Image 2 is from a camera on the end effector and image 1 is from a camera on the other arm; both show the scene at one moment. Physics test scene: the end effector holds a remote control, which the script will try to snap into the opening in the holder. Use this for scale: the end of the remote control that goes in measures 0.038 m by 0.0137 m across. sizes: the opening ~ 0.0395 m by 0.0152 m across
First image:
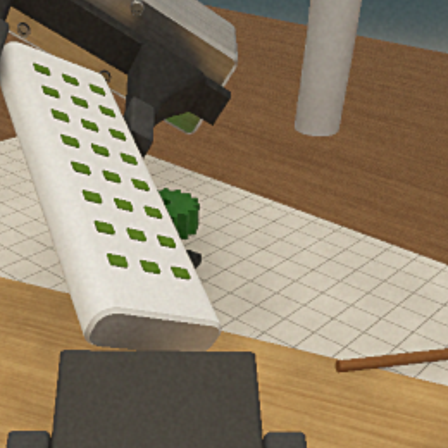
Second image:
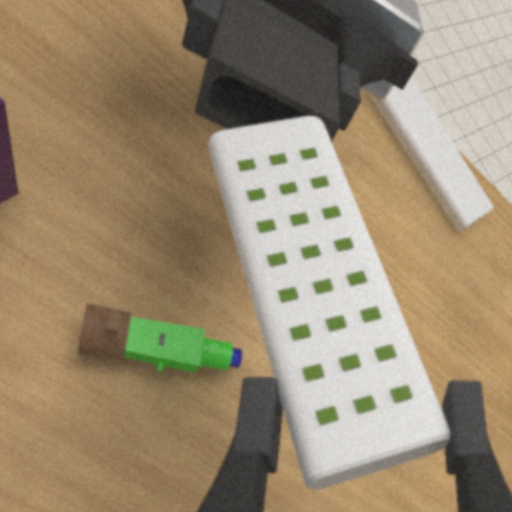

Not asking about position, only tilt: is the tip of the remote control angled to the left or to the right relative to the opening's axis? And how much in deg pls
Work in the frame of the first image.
Right, 18°
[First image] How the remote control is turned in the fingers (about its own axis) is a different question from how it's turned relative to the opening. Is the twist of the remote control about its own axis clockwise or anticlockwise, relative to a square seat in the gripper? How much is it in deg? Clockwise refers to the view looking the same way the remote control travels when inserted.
Clockwise, 2°
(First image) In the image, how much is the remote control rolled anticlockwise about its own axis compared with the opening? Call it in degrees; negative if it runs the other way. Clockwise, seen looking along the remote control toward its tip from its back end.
+29
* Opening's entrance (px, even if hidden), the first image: [158, 376]
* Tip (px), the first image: [157, 336]
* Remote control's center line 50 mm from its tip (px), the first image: [104, 204]
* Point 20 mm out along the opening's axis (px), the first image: [158, 312]
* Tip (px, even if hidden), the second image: [267, 139]
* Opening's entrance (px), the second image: [268, 119]
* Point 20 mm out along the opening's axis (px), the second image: [265, 154]
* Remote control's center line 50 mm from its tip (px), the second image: [309, 259]
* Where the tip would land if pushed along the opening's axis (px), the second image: [269, 118]
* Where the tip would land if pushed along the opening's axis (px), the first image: [157, 376]
